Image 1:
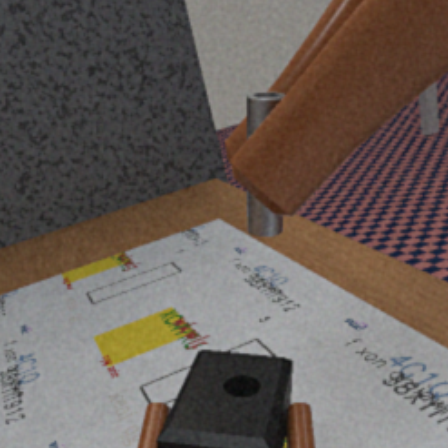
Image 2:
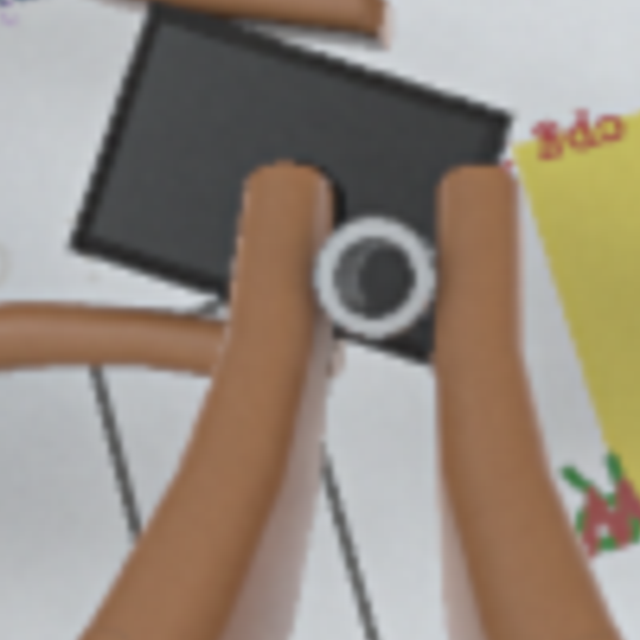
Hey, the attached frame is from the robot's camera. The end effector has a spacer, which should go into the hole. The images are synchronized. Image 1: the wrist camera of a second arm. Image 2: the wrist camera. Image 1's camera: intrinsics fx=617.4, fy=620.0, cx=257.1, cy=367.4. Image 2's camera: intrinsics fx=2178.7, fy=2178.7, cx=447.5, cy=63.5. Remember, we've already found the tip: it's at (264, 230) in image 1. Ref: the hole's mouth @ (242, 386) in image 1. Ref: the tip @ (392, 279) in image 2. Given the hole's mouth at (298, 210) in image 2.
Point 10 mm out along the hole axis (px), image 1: (241, 348)
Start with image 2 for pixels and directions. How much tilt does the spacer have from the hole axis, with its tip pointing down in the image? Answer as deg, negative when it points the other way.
0
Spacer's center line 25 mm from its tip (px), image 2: (375, 278)
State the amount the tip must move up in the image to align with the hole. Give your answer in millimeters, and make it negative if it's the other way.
+6.3
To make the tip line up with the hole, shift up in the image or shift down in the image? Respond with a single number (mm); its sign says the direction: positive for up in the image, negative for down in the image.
+6.3
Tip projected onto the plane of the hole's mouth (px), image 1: (263, 360)
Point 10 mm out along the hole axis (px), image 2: (288, 206)
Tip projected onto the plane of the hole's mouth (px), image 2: (407, 281)
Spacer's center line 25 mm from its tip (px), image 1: (266, 104)
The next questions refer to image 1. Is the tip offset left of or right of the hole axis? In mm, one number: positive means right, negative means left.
+4.9
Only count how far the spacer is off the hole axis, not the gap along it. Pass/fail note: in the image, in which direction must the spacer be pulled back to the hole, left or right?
Left
